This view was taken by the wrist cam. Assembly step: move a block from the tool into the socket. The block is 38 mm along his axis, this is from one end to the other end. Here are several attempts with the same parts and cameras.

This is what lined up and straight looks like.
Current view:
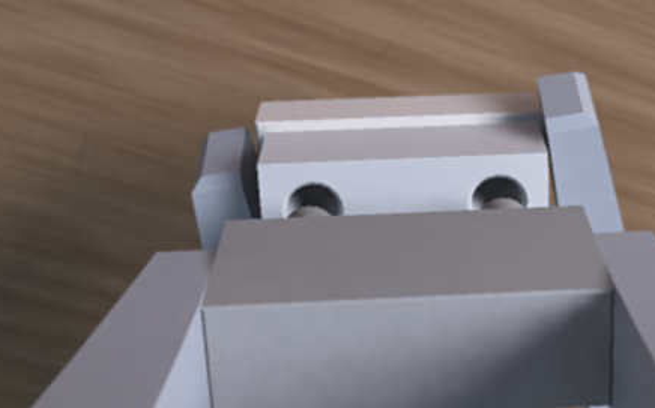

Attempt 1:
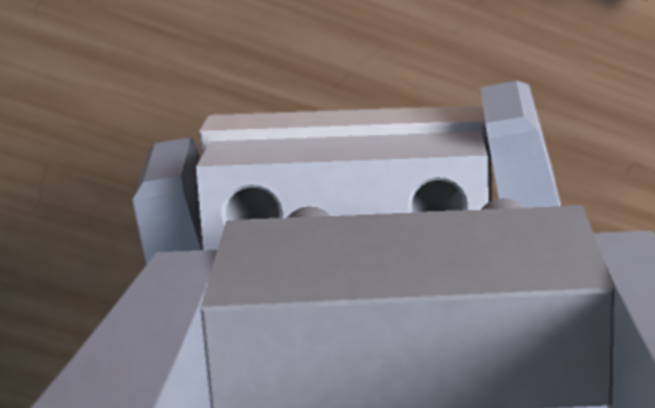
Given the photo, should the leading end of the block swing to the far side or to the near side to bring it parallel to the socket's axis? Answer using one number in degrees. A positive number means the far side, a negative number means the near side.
4
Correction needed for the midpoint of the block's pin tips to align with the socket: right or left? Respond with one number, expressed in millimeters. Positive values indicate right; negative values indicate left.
-8.4
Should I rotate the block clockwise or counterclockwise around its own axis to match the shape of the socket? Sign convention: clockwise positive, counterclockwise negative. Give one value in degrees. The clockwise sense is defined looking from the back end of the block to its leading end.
0
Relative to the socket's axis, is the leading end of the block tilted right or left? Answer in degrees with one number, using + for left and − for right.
1
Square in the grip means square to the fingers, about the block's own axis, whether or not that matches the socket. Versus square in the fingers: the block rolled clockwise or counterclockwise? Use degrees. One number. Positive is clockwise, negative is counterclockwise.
0
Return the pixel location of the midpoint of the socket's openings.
(345, 210)
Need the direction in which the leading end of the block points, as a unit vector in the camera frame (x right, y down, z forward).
[-0.08, -0.35, 0.93]

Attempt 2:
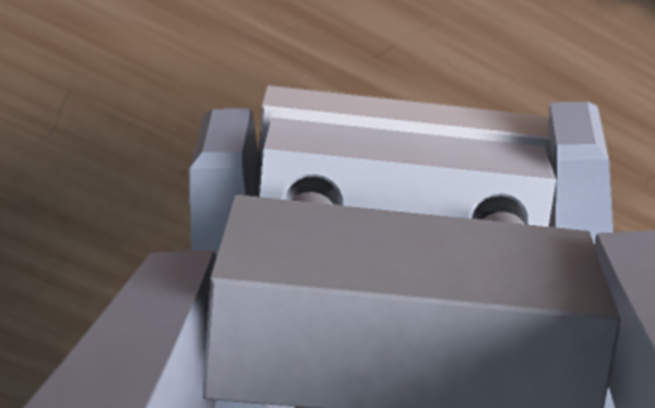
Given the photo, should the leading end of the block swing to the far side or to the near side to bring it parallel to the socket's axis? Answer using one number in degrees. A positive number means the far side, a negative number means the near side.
0
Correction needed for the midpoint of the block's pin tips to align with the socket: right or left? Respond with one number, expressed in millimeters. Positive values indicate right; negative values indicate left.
0.0
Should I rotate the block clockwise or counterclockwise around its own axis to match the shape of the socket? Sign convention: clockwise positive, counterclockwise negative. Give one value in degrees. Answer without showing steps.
0
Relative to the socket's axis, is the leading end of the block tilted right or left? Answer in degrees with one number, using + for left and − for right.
0
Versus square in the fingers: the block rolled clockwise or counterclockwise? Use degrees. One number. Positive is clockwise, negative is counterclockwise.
9
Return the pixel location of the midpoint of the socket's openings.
(406, 212)
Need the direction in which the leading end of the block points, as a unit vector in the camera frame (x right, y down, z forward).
[-0.08, -0.35, 0.93]

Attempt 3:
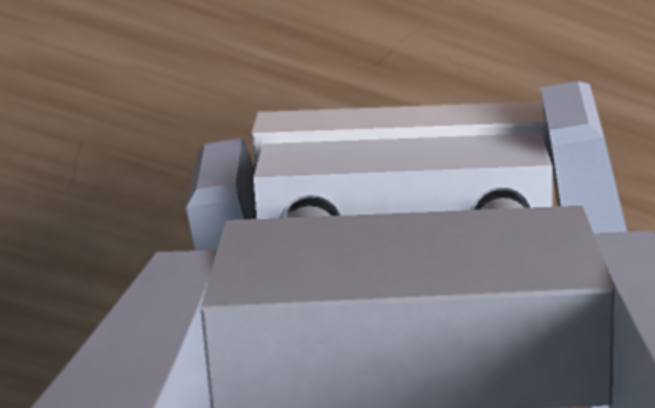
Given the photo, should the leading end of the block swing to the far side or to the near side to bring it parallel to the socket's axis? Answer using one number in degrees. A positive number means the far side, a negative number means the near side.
0
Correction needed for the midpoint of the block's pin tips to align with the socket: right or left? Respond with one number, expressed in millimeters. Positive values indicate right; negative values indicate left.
0.0
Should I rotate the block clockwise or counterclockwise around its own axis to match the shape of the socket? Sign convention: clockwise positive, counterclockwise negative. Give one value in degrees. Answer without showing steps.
0
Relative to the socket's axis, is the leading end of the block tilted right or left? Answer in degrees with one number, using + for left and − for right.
0
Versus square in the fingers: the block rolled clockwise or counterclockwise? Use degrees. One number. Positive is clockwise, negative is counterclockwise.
0
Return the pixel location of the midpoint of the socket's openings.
(406, 220)
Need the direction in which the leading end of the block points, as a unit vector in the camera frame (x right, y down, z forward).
[-0.08, -0.35, 0.93]
